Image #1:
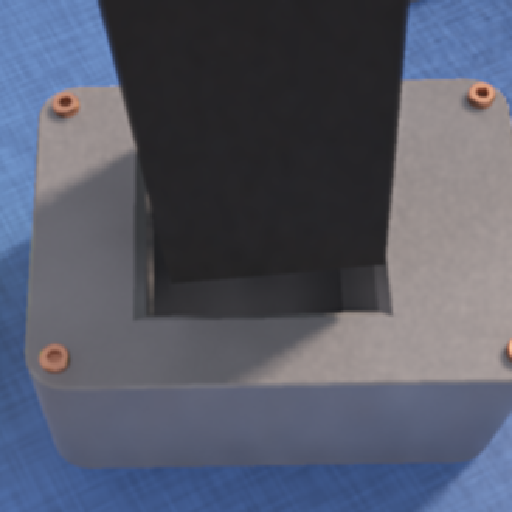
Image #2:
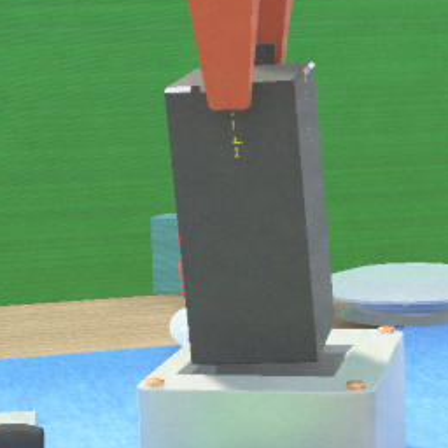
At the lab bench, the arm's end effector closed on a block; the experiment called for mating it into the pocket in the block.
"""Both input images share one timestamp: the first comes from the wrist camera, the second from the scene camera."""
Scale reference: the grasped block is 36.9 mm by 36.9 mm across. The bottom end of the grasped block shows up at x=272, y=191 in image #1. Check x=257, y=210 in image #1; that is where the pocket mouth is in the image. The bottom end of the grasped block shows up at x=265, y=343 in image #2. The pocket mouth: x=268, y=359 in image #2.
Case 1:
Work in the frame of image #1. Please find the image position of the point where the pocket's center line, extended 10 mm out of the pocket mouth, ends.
x=261, y=175
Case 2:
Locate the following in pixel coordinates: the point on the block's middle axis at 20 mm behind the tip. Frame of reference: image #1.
x=265, y=109
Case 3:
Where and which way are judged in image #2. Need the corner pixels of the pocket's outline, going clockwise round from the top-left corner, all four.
x=183, y=373, x=215, y=344, x=347, y=346, x=327, y=375
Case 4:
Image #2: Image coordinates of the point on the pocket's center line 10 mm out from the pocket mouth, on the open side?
x=267, y=325
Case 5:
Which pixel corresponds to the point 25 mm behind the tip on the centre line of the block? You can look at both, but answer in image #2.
x=258, y=262
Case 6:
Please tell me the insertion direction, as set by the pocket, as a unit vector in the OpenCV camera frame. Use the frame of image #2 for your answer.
[0.03, 1.00, 0.06]
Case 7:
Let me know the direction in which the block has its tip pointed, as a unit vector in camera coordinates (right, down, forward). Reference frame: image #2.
[0.09, 0.98, 0.17]
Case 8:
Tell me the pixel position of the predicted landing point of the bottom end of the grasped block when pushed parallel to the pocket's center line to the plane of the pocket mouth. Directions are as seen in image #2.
x=266, y=357
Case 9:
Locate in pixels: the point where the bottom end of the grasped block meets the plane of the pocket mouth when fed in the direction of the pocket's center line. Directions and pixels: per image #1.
x=270, y=205
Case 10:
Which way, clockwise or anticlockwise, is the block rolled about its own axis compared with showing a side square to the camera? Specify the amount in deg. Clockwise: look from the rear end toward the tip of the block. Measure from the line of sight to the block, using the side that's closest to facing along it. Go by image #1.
clockwise, 1 degree
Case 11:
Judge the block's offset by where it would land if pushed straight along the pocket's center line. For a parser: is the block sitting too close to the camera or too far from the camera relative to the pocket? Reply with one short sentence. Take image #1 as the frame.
It is too far from the camera.
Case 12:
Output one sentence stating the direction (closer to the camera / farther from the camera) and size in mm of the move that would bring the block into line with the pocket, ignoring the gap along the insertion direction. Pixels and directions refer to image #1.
Move it 1.4 mm closer to the camera.
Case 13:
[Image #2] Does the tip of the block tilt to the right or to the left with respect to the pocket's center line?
right
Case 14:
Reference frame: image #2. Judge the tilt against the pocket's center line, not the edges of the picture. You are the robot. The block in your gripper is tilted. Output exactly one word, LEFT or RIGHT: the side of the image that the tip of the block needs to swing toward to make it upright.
LEFT
